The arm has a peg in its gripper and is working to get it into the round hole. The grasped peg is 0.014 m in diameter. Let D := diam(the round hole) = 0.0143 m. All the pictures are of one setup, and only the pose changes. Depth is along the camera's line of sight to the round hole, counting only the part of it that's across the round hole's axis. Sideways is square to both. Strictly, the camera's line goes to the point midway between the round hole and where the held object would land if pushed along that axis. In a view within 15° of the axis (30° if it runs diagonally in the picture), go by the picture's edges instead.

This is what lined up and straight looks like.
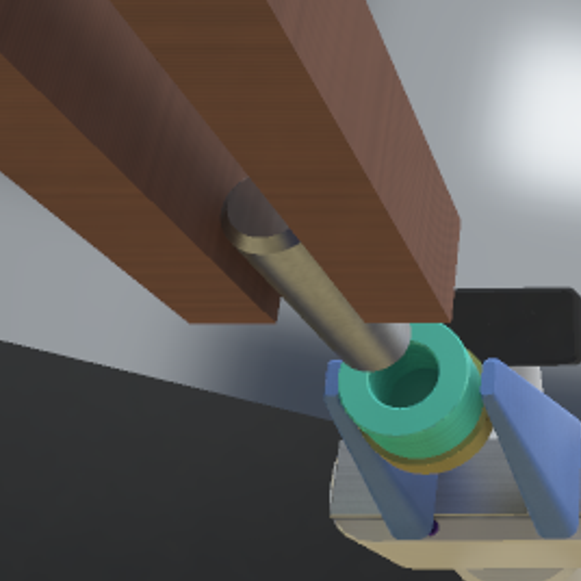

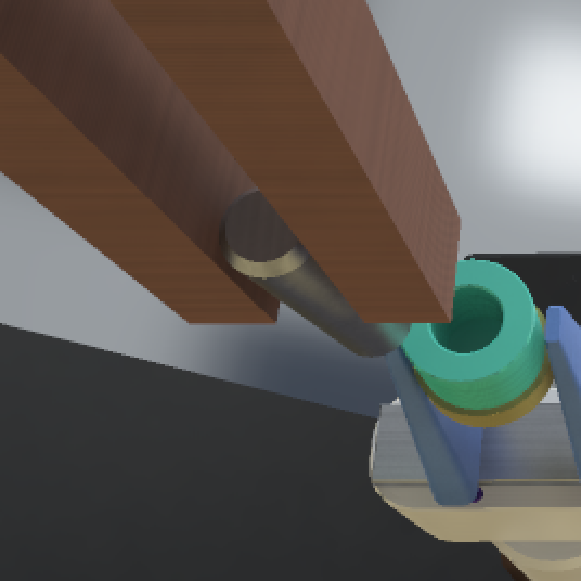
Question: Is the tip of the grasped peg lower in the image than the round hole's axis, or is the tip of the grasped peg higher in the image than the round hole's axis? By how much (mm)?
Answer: 4 mm lower

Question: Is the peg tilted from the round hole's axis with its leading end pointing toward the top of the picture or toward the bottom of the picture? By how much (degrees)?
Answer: 8° up

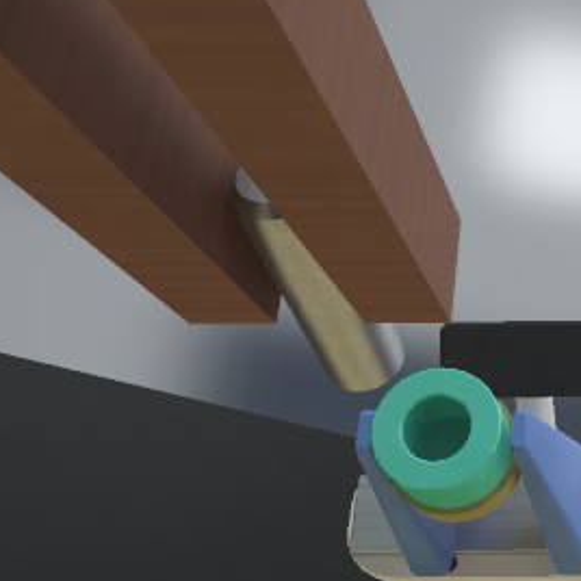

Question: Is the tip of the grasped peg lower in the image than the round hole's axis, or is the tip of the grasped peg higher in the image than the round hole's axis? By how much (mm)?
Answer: 4 mm higher

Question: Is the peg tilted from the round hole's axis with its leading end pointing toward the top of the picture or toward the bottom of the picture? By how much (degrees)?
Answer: 12° down

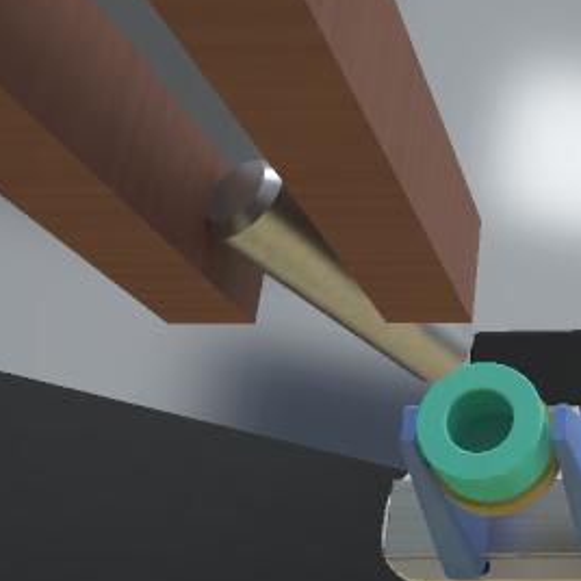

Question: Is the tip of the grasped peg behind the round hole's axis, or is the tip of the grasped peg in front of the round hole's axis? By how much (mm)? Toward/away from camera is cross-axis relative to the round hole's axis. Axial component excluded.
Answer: 2 mm behind

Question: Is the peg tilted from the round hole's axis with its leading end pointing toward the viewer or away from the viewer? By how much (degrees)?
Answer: 19° toward

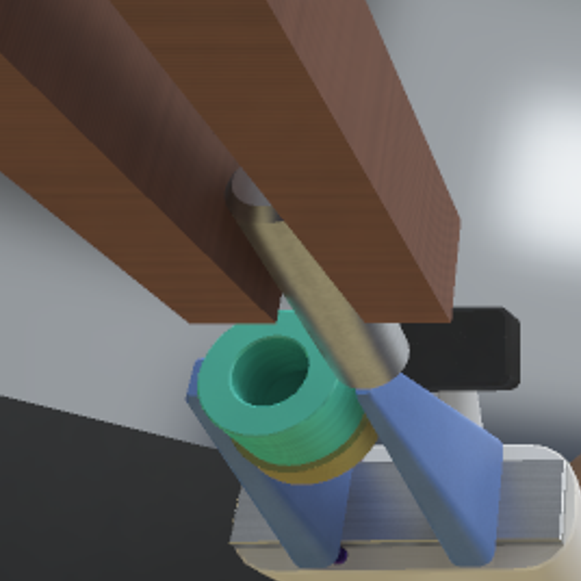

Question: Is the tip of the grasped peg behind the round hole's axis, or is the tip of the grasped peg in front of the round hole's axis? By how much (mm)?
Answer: 15 mm in front

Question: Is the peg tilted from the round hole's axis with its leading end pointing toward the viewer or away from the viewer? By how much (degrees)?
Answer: 5° toward

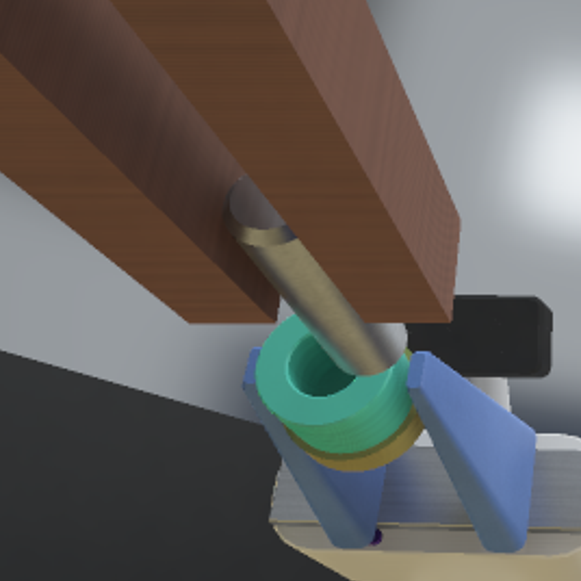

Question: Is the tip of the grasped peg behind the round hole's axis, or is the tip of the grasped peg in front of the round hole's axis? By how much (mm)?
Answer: 8 mm in front

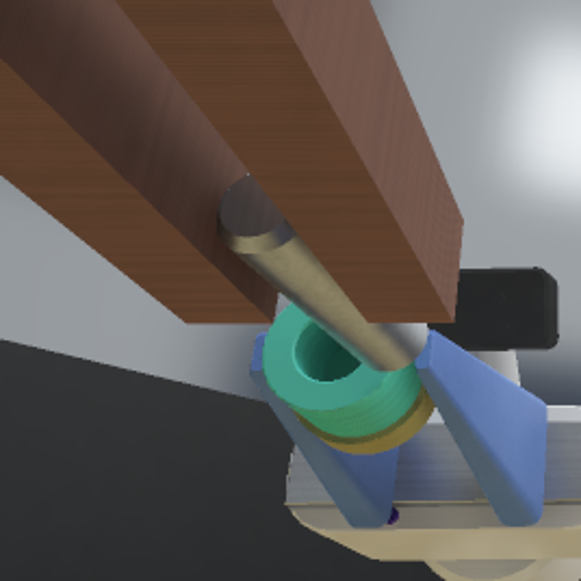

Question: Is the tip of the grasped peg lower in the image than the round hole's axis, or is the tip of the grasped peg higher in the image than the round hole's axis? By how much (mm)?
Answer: 1 mm lower

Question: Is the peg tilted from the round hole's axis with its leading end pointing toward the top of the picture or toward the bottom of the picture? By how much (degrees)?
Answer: 0°

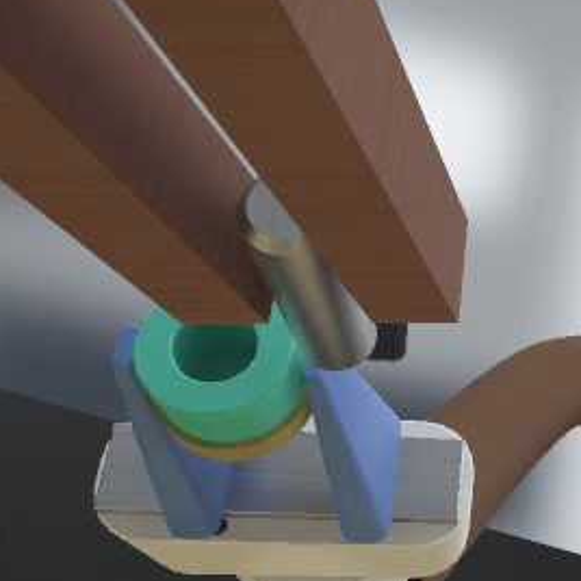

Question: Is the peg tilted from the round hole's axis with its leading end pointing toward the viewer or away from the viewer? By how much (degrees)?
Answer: 1° away
